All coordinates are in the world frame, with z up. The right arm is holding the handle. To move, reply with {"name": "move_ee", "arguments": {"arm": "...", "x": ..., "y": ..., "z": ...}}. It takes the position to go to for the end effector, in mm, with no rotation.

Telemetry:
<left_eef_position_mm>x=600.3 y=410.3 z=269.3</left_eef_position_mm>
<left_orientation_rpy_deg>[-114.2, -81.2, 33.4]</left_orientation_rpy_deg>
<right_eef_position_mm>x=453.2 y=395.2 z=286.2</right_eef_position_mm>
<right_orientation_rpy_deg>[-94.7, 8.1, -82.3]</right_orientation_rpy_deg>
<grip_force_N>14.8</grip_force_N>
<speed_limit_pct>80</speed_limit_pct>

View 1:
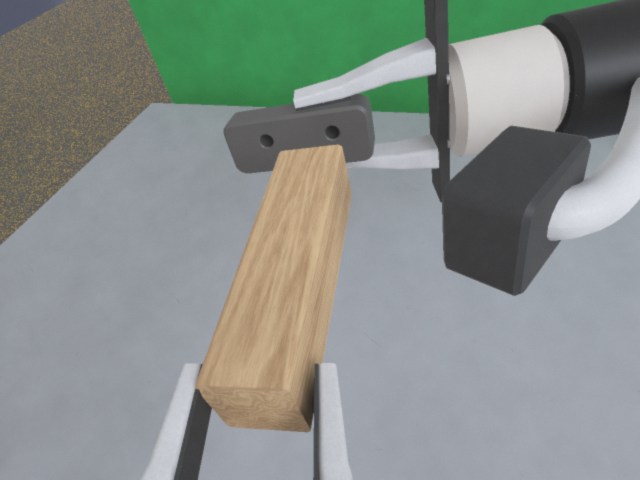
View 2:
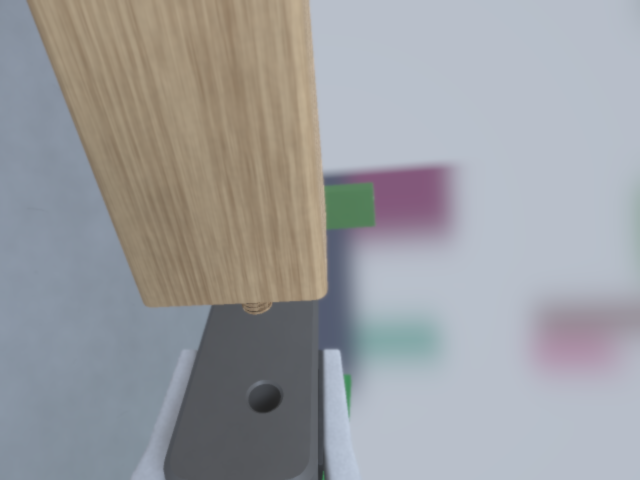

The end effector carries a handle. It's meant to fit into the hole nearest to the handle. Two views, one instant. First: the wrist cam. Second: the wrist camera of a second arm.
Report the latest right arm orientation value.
[-94.7, 8.1, -82.3]
